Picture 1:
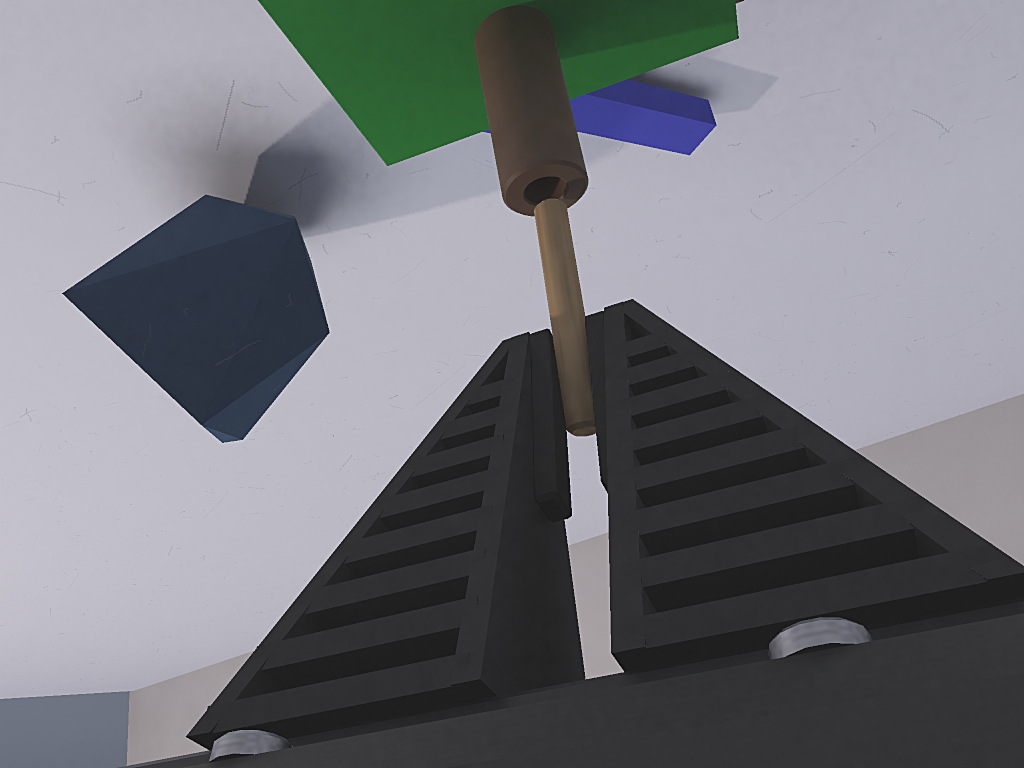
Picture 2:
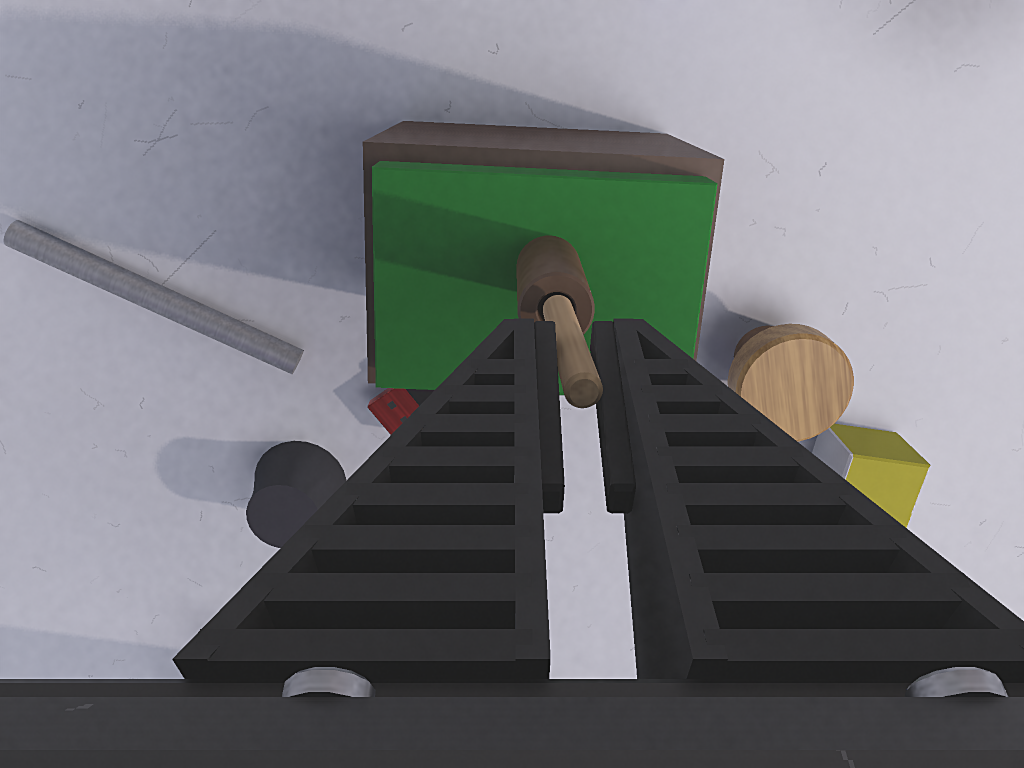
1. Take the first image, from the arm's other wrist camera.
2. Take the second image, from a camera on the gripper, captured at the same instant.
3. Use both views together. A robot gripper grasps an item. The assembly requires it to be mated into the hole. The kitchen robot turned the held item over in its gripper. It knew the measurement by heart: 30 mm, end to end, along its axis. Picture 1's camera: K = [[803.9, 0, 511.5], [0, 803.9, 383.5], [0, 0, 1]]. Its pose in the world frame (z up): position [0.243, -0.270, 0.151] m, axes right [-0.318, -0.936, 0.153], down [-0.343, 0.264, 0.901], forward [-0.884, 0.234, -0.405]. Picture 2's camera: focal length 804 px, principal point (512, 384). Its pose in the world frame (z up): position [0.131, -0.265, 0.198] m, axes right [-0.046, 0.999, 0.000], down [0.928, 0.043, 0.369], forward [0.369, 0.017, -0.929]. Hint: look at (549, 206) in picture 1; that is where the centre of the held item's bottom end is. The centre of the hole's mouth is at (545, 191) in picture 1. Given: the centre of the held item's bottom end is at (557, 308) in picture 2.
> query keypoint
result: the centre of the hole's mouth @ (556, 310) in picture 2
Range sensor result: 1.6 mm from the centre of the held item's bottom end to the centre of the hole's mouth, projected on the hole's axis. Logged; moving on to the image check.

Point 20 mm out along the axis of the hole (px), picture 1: (576, 334)
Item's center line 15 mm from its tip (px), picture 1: (566, 313)
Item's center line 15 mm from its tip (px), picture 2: (568, 344)
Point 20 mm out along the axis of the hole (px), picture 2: (564, 359)
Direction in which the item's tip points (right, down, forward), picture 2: [-0.04, -0.38, 0.92]
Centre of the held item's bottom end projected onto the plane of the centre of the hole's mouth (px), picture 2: (556, 304)
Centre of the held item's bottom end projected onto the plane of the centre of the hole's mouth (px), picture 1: (547, 195)

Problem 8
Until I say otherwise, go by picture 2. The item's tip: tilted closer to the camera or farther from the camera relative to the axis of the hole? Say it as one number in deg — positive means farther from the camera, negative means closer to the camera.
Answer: -1

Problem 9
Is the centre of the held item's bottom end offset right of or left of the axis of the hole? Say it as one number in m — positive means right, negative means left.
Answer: 0.0002

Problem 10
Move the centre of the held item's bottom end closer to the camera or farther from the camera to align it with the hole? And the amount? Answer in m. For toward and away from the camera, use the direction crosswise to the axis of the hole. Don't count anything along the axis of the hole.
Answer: 0.0008 m farther

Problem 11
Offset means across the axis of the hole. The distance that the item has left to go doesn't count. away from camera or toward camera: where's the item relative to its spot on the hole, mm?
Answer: toward camera, 0.8 mm

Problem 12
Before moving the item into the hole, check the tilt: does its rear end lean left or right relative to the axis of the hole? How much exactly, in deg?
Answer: 2° right

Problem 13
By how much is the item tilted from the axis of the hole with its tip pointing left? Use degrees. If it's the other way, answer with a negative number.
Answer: 2
